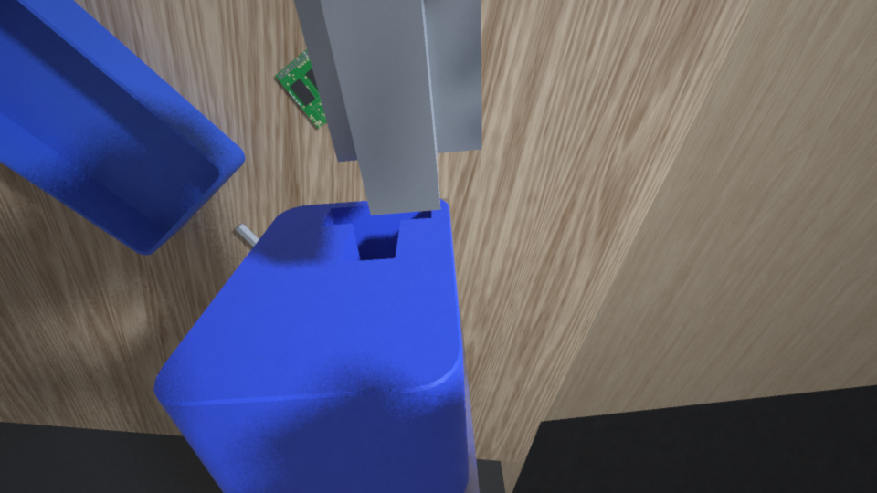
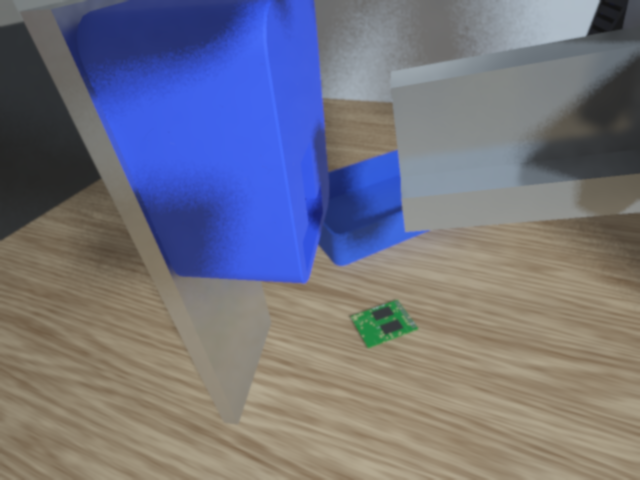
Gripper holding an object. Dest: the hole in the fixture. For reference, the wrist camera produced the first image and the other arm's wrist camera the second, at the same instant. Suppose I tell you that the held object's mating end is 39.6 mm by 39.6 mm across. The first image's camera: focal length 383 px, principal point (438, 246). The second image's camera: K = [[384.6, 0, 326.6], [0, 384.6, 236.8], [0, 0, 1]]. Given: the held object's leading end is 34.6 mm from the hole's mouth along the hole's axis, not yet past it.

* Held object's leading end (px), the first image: (408, 169)
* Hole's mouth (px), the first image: (374, 228)
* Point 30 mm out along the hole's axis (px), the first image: (360, 151)
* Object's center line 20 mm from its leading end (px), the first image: (397, 89)
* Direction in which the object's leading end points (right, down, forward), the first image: [0.08, 0.77, 0.63]
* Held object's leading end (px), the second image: (398, 143)
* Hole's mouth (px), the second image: (311, 199)
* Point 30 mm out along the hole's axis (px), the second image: (383, 200)
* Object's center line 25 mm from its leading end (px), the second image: (482, 132)
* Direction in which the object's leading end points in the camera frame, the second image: [-0.97, 0.08, 0.23]
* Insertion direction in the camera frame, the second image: [-0.99, -0.03, 0.16]
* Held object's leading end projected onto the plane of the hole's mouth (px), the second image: (291, 144)
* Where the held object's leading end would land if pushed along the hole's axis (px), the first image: (421, 277)
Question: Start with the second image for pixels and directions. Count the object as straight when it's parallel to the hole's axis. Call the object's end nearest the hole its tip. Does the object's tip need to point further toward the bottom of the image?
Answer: No
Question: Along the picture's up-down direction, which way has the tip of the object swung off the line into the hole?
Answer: Downward
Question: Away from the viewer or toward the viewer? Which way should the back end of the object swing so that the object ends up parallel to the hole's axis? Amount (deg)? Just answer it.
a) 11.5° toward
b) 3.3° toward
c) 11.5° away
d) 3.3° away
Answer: d
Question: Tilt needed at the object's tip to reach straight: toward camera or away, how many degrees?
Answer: Toward, 3.3°
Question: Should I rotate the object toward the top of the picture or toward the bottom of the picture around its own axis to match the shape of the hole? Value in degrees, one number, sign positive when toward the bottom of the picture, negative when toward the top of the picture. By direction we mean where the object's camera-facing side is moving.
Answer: 0.0
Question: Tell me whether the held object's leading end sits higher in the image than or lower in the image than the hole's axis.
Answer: Higher
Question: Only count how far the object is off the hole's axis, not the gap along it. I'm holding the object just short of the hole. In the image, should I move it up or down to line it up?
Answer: down
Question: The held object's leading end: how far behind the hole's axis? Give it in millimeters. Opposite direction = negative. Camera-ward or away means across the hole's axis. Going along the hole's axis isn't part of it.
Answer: -32.6
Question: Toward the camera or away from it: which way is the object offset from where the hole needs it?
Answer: Toward
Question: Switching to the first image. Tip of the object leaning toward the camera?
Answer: No
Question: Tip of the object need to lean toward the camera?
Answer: Yes
